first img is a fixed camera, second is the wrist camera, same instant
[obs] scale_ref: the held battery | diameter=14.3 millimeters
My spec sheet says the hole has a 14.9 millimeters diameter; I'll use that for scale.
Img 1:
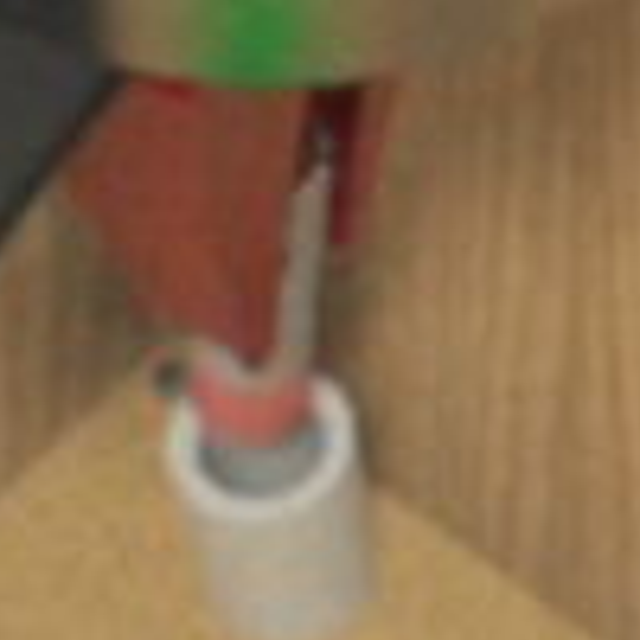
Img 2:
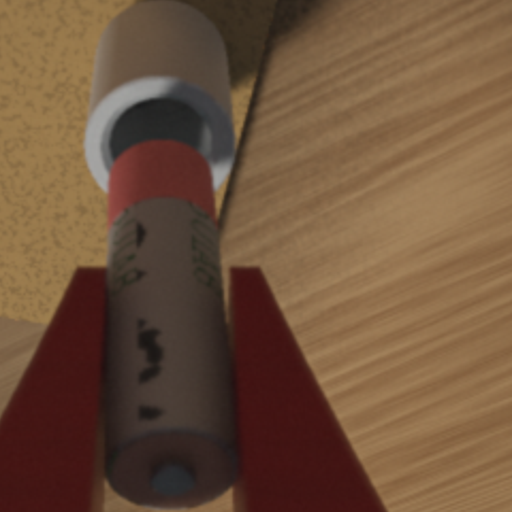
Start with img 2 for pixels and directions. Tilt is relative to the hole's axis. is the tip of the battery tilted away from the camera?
no

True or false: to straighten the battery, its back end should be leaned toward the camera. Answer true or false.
true

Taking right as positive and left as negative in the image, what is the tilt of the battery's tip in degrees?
-2°

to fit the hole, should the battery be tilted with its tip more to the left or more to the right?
right

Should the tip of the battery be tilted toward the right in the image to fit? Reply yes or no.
yes
